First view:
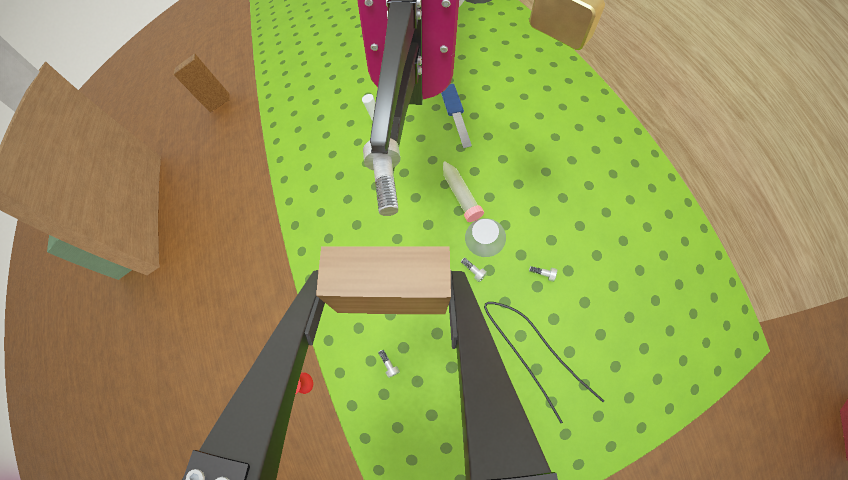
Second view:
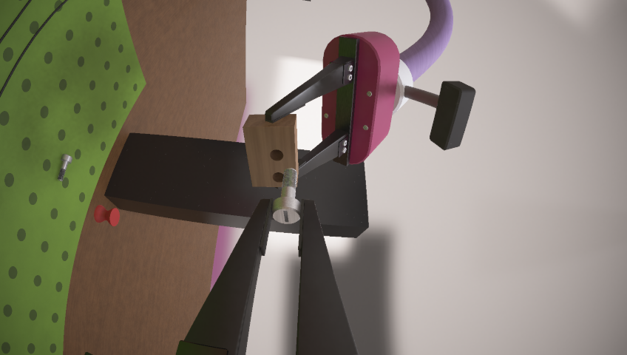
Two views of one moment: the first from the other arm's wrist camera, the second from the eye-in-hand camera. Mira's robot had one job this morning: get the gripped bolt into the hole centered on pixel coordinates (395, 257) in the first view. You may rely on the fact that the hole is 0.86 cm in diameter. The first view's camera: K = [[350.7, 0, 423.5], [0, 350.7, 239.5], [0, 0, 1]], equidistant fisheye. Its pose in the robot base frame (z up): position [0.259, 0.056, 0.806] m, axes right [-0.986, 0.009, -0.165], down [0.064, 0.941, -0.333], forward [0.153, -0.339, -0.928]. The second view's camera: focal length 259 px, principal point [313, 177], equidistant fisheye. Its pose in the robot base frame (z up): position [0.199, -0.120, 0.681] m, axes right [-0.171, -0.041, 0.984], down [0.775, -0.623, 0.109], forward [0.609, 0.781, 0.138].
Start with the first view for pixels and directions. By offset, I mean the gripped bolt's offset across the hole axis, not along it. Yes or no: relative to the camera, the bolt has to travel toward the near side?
No

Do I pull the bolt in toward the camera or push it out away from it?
Push it out away from the camera, 10 mm.
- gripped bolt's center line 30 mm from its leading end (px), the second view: [286, 214]
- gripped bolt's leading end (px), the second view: [290, 172]
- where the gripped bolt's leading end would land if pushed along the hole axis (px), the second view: [292, 158]

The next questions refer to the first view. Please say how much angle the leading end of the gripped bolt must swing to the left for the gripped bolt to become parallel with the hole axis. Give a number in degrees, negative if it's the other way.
9

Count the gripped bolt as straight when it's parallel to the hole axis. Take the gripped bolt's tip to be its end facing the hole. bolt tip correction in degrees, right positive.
-9
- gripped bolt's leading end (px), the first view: [388, 211]
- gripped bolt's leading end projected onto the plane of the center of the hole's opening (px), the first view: [387, 248]
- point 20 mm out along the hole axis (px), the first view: [396, 211]

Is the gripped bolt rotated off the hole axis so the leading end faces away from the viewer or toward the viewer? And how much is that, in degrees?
toward, 1 degree
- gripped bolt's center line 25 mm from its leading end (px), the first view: [382, 159]
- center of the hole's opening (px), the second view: [276, 155]

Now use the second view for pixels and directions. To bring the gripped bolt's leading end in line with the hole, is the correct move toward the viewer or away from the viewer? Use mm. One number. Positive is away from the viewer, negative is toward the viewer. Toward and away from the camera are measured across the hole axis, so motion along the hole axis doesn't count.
0

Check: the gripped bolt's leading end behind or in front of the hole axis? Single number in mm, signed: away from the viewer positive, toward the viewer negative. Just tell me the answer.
0
